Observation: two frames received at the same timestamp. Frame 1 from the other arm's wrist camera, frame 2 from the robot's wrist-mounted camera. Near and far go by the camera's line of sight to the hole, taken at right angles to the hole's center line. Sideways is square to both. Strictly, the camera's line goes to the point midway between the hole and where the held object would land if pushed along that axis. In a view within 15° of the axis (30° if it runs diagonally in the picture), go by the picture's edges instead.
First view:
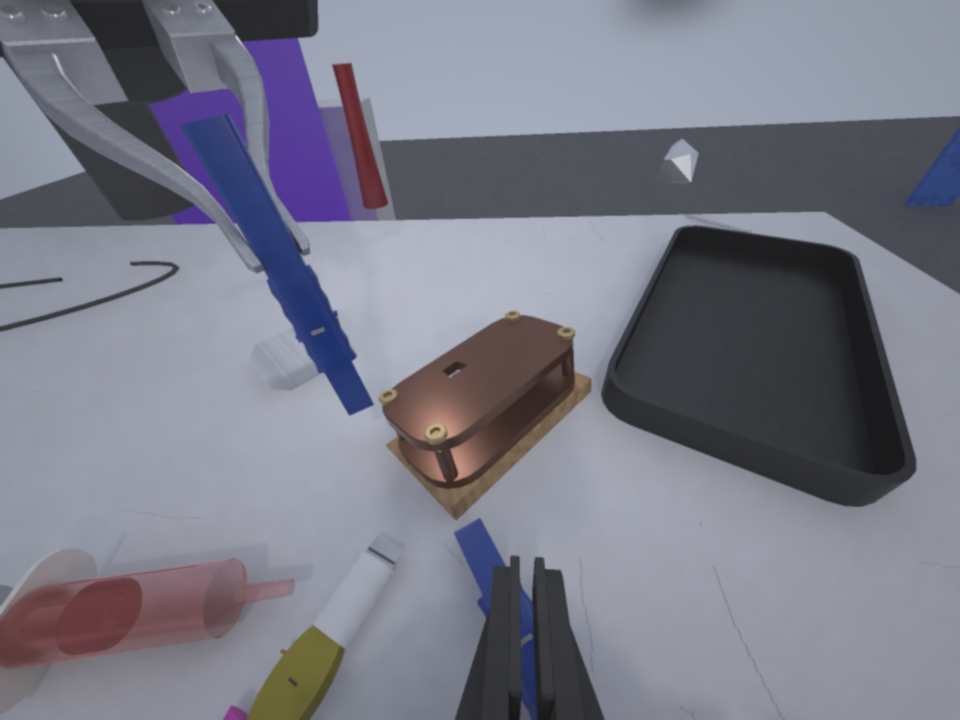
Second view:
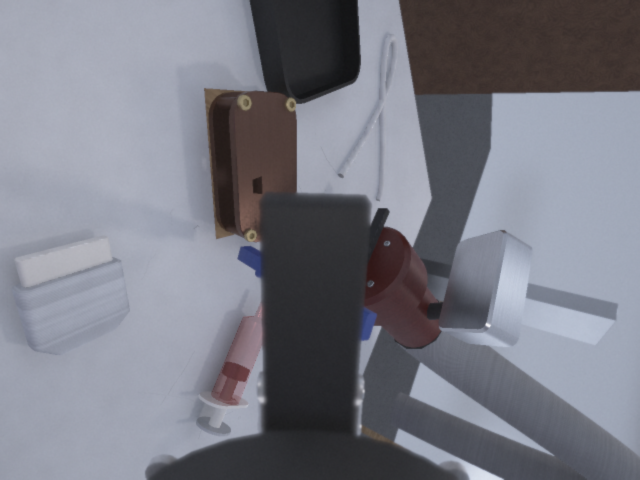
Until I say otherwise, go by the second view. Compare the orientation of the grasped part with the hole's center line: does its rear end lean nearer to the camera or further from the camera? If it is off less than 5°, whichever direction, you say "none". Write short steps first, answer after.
If it were straight, the grasped part would be seen about 39° from end-on
It's seen about 36° from end-on
Its rear end leans 39 - 36 = 3° nearer to the camera, so its tip points further from the camera
Final answer: none

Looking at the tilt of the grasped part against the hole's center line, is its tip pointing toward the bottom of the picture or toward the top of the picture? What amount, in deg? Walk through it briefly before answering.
Tip at (243, 253)
50 mm back along its center line: (306, 290)
If it were straight, that would be at (313, 285)
The difference has a component of 5.7 px toward the bottom of the picture
At about 2.45 px/mm, that's 5.7 / 2.45 = 2.3 mm
Its rear end leans asin(2.3 / 50) = 3° that way, so its tip points toward the top of the picture
Final answer: 3° up

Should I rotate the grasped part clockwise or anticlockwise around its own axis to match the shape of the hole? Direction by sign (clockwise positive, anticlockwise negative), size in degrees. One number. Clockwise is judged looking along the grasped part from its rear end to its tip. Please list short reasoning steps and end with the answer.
Across its tip, its midline runs from (241, 261) to (245, 245)
Matched to the hole, that would run from (243, 260) to (242, 245)
So it's rolled about 20° clockwise
Final answer: -20
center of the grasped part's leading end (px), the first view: (361, 406)
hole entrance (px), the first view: (454, 368)
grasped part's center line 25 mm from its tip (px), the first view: (327, 344)
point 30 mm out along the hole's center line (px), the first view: (433, 293)
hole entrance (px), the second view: (257, 185)
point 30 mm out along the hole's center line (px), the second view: (298, 195)
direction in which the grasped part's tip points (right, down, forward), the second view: [-0.66, -0.26, 0.70]
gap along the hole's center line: 0.5 mm
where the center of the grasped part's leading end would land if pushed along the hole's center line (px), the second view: (242, 252)
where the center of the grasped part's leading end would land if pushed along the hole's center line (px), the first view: (361, 407)
